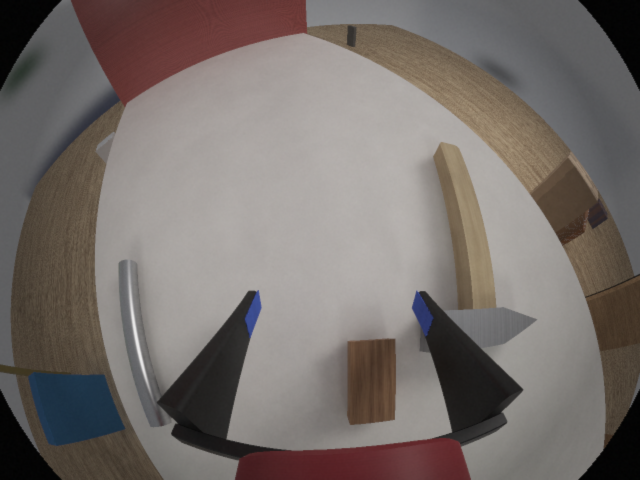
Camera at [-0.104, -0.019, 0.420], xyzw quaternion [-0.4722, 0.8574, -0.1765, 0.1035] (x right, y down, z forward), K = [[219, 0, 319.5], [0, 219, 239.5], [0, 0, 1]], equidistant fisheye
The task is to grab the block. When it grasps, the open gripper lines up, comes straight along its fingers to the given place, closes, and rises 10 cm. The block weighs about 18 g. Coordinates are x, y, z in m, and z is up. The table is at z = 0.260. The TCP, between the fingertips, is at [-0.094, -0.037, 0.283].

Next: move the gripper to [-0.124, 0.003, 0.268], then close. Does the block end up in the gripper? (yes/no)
no

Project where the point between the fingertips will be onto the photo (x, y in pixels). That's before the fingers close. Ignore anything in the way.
[311, 371]

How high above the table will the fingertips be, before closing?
0.008 m
